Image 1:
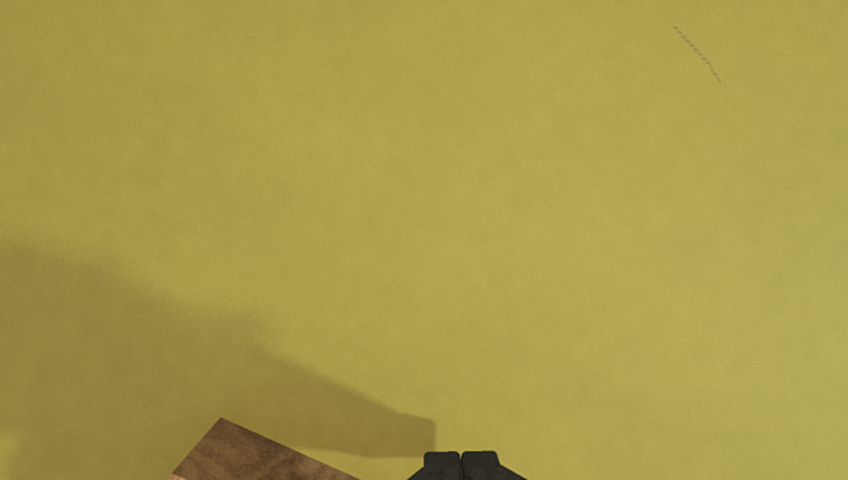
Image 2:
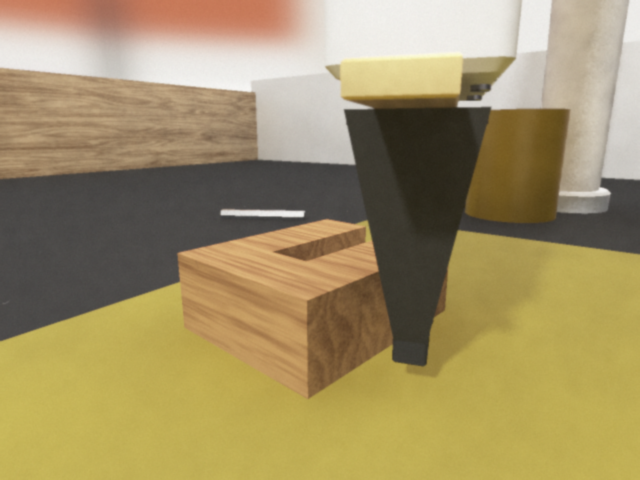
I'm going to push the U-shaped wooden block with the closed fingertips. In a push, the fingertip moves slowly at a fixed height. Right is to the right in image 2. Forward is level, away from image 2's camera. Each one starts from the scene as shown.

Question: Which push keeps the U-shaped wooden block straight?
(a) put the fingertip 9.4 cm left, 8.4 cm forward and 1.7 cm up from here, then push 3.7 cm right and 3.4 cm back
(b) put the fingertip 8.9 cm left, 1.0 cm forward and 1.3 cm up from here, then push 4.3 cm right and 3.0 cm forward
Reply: (b)

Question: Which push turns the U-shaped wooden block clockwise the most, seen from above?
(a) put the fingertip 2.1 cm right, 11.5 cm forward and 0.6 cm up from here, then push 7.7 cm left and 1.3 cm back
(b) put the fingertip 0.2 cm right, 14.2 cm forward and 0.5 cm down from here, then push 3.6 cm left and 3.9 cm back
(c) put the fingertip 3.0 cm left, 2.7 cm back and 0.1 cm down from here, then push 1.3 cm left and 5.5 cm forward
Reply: (c)
